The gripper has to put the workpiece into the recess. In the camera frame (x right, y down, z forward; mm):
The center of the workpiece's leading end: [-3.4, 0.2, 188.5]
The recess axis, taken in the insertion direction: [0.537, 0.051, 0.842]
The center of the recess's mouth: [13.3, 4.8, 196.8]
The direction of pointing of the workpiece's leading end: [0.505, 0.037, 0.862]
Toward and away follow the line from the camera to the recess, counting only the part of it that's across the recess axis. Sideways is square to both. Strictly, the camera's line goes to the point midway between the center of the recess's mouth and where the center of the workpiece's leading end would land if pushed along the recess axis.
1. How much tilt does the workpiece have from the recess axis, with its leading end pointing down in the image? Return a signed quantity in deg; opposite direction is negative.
-1

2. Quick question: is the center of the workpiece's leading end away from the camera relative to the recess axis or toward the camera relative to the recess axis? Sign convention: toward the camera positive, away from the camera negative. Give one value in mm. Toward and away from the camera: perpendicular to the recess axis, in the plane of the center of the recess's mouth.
-9.8

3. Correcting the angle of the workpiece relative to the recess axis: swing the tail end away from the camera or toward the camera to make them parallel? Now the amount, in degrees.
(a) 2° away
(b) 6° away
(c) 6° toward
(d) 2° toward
a

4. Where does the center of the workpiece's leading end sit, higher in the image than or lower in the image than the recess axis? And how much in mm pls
higher, 3.2 mm
